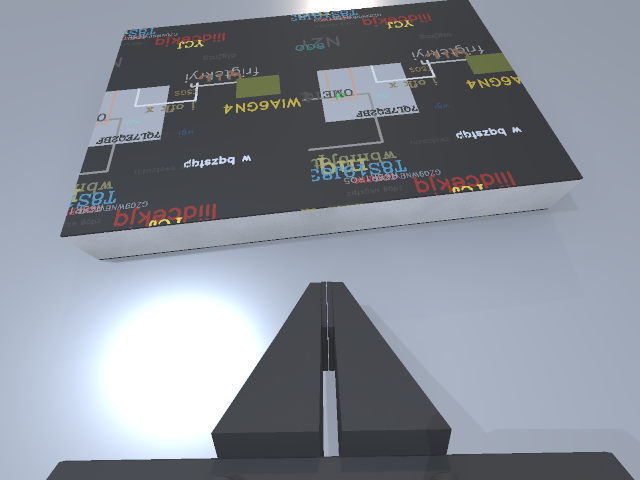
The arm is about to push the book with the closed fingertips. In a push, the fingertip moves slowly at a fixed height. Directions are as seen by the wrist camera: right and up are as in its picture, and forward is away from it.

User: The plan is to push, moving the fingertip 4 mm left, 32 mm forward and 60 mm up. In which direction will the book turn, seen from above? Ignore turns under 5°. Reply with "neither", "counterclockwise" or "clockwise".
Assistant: neither
